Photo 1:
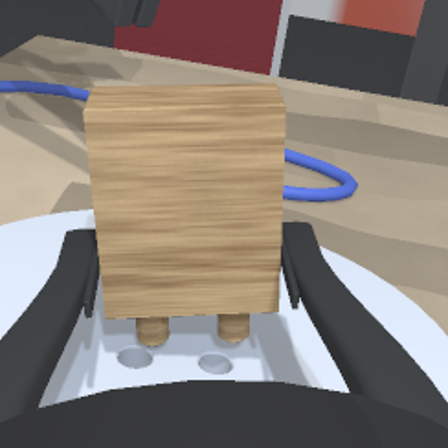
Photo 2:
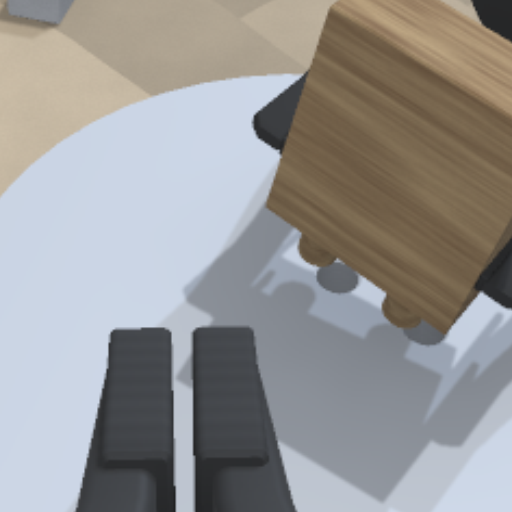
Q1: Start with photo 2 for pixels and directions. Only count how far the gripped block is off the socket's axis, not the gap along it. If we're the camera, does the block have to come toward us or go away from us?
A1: away from us

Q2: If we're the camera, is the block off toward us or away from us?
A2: toward us

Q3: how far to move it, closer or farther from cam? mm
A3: farther, 2 mm

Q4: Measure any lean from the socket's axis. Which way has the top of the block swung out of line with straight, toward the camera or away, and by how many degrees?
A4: Toward the camera, 4°

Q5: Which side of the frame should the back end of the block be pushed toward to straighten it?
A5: Left

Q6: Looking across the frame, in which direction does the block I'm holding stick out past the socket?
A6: To the left.

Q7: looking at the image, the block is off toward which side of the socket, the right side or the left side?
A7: the left side
